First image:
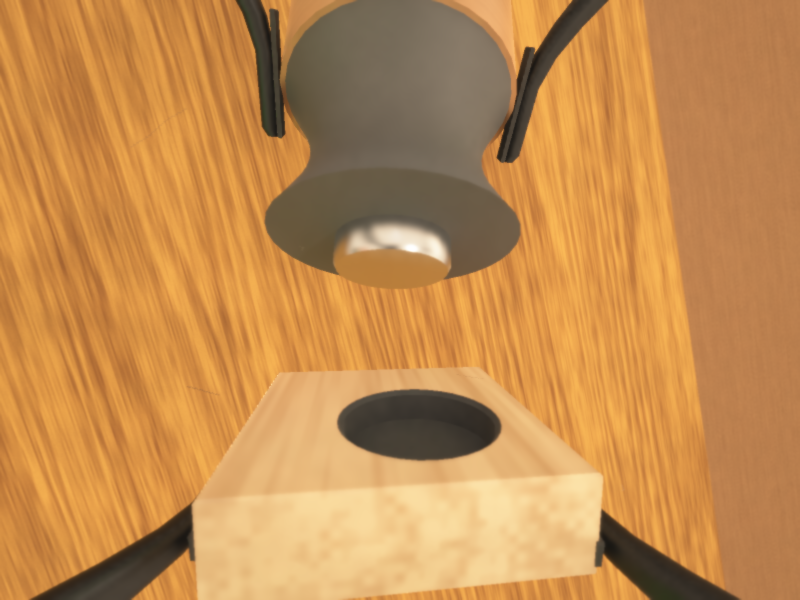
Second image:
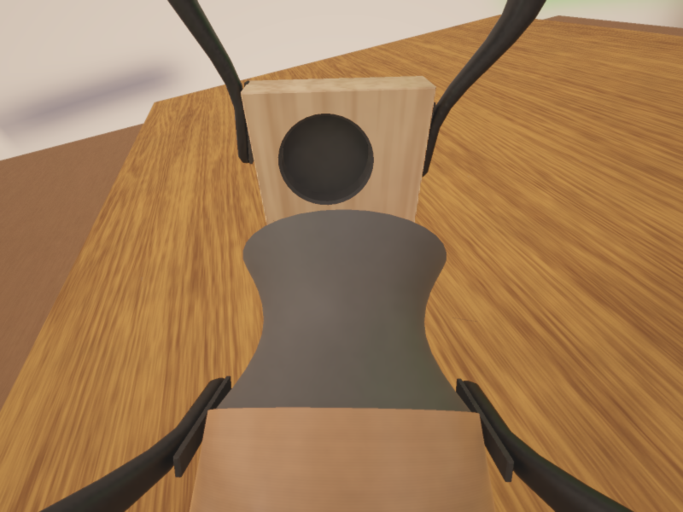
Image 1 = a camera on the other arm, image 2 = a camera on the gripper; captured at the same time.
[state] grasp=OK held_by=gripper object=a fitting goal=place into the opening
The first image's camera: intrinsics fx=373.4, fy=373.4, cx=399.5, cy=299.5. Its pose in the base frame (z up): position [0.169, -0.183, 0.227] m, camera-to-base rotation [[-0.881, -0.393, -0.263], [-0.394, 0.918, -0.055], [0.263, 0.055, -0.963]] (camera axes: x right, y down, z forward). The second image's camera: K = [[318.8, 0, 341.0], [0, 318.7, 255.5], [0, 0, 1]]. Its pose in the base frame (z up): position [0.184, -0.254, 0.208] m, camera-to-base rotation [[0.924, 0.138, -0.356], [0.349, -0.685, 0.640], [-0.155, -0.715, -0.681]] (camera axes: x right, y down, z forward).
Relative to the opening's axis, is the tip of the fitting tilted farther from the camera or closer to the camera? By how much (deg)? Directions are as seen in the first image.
closer, 22.7°
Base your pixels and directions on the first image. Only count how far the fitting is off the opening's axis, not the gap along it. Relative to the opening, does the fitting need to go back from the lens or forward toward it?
Forward toward the lens, 12.6 mm.
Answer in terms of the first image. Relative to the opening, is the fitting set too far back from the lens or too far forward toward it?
Too far back from the lens, 12.6 mm.
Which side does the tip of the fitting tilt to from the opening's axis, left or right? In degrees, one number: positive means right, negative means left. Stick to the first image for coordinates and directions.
-1.1
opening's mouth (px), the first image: [418, 417]
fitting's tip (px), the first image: [391, 271]
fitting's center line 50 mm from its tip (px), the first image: [398, 91]
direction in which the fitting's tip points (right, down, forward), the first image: [-0.03, 0.96, -0.28]
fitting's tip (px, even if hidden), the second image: [344, 246]
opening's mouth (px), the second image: [326, 163]
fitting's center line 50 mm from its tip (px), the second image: [342, 444]
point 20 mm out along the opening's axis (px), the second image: [327, 192]
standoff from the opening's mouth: 28.1 mm
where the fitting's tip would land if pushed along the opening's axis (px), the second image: [339, 198]
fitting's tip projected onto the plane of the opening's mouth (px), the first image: [391, 393]
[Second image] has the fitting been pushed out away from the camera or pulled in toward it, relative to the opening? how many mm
pushed out away from the camera, 13.4 mm
